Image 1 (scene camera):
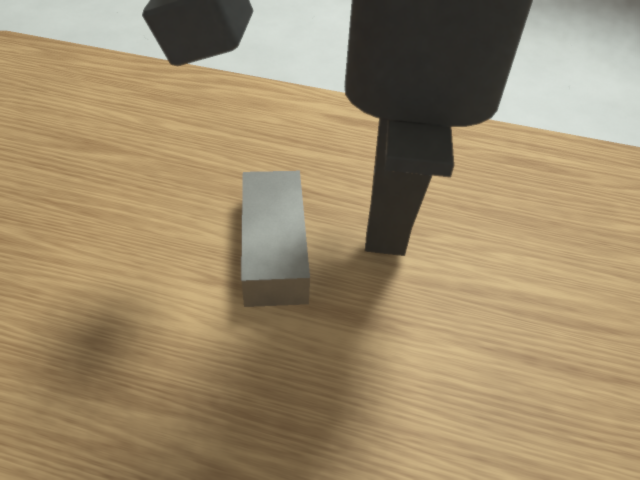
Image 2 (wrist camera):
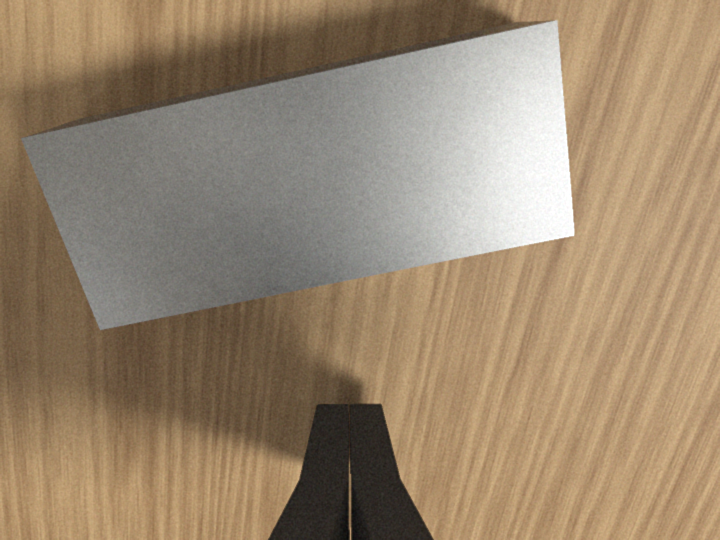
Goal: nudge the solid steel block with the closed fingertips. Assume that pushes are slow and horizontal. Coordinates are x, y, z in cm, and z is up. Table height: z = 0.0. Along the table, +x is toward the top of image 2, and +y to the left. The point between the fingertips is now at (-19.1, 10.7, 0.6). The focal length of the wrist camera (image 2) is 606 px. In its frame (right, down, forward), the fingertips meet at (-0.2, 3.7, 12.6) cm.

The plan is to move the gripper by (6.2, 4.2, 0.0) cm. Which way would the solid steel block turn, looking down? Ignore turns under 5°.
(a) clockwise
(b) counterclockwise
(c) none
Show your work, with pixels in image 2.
The push goes from (349, 447) to (101, 148).
In image 2, it goes mostly up.
The center of mass is at (312, 173). Projected to the push's height, it's at (313, 167).
The push's line passes left of the center of mass.
Pushing up, left of the center of mass, turns it clockwise.
Answer: a

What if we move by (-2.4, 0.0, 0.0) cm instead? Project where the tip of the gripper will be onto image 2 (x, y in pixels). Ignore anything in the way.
(350, 535)
